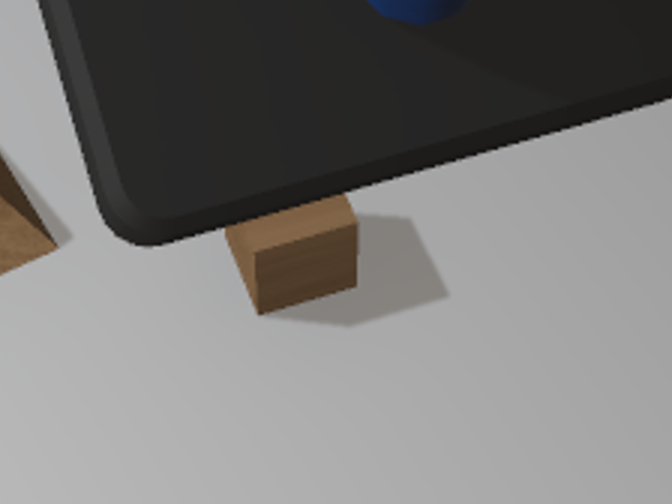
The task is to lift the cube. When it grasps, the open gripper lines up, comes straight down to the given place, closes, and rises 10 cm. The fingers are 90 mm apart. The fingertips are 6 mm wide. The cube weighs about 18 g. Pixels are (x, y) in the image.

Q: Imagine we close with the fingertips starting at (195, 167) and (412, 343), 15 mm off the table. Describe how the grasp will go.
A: It's held firmly, and lifts cleanly.
